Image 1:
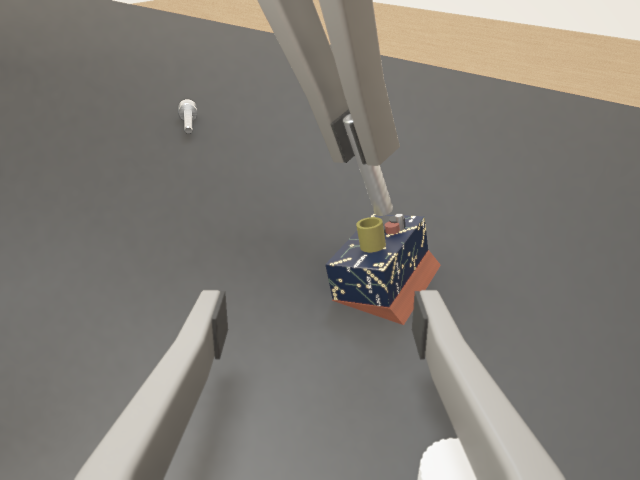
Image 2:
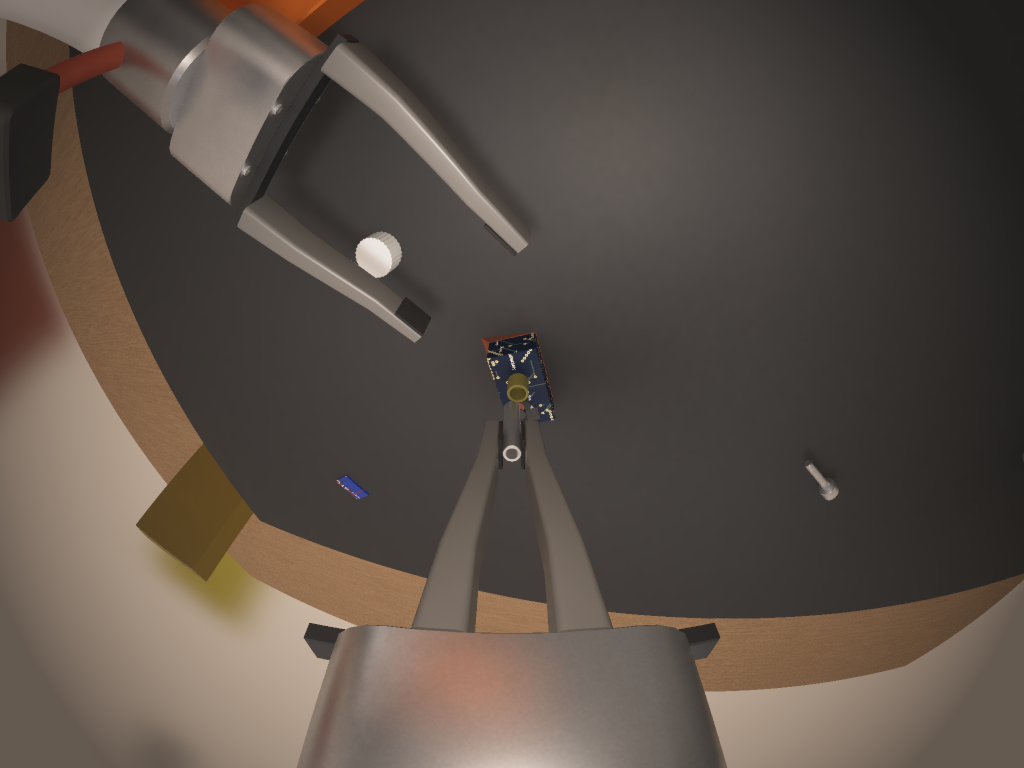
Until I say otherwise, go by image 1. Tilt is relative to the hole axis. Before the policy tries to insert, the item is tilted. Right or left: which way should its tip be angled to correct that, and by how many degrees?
Left, 8.5 degrees

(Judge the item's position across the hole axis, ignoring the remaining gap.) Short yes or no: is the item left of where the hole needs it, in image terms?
No

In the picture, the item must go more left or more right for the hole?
More left

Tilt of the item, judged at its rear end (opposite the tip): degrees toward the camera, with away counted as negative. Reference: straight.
7.3°

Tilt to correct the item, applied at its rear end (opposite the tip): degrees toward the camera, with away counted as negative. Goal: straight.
-7.3°

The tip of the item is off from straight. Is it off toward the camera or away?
away

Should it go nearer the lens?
Yes
